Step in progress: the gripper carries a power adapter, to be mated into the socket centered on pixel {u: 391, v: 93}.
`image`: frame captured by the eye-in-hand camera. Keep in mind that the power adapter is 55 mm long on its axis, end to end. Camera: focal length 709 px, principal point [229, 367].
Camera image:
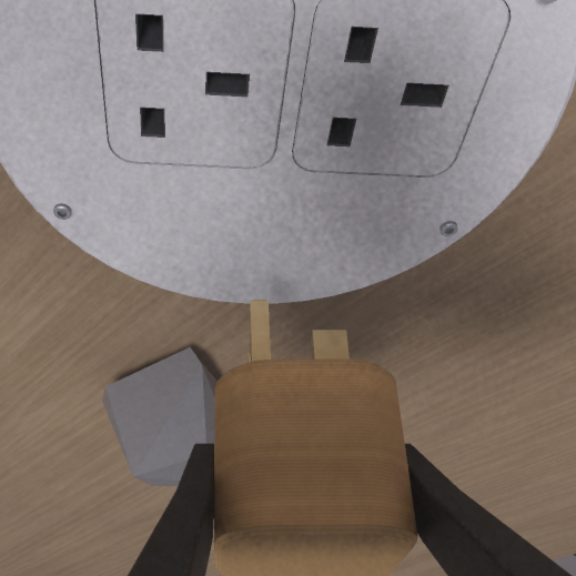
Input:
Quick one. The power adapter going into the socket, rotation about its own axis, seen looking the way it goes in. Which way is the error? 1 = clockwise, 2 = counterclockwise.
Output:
2
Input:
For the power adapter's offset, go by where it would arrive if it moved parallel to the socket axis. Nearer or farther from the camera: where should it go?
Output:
nearer
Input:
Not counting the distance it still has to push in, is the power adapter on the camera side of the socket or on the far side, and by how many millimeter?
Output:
On the far side, 32.0 mm.
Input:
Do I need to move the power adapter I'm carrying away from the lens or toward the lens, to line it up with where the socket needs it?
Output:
I need to move it toward the lens.
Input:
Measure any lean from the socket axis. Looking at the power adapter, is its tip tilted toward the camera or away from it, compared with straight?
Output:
toward
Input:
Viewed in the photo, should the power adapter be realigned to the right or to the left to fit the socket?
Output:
Right
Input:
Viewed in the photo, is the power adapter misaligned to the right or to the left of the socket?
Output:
Left
